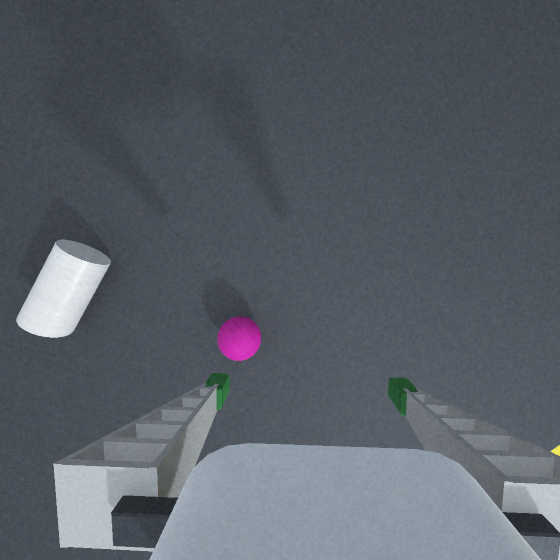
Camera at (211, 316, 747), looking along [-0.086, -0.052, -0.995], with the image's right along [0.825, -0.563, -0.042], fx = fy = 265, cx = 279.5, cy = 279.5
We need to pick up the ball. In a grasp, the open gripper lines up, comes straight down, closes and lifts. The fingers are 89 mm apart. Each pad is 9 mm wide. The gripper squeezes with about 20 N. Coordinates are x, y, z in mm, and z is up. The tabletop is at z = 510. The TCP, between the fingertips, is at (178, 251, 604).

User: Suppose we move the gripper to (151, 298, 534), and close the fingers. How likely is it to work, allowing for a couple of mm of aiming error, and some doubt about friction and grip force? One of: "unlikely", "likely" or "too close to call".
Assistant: unlikely

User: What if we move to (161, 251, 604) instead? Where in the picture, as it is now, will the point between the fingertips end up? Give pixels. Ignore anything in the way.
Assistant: (281, 401)

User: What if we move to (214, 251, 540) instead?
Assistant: (340, 322)

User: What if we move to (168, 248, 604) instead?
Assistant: (295, 398)

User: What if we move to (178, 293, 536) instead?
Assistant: (273, 302)

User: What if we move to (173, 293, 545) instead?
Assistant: (267, 307)

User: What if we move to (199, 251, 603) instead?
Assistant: (338, 364)

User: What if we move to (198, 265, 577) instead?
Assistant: (318, 331)

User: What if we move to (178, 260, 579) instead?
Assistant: (297, 355)
